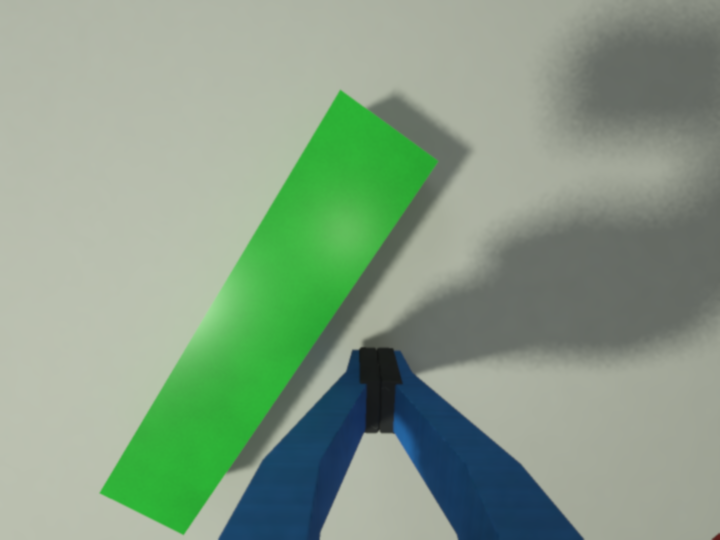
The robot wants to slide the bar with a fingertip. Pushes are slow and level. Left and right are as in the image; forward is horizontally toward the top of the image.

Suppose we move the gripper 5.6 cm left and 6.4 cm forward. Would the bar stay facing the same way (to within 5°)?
No
